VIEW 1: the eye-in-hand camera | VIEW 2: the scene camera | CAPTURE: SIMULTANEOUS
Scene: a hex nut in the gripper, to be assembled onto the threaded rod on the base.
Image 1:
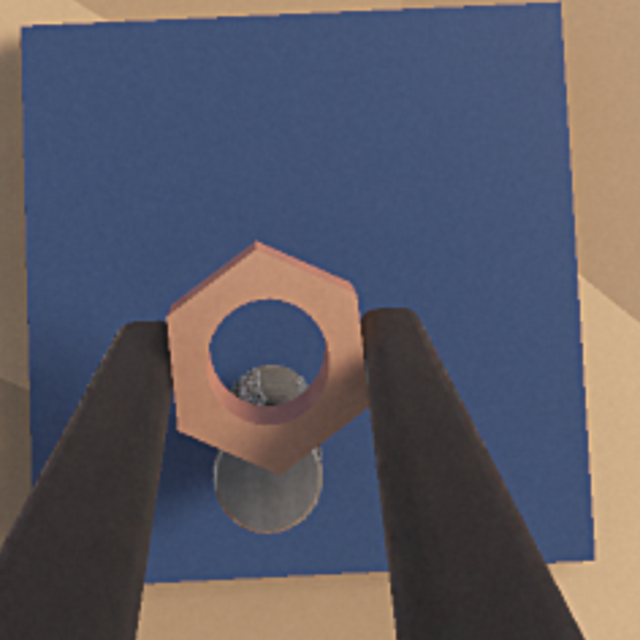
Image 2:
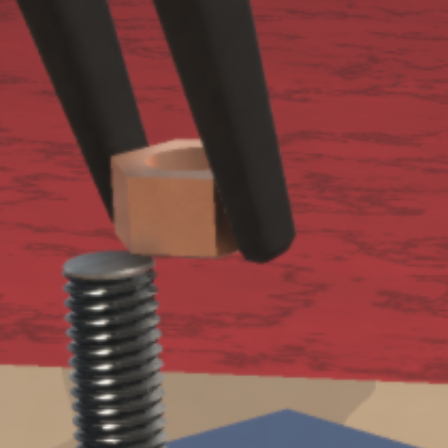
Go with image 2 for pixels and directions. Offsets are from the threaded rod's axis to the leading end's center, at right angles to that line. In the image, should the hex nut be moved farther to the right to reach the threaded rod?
No

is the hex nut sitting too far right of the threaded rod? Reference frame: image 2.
yes

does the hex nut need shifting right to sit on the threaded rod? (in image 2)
no

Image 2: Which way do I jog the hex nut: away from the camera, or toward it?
toward

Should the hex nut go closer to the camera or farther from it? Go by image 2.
Closer

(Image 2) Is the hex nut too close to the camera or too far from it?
Too far
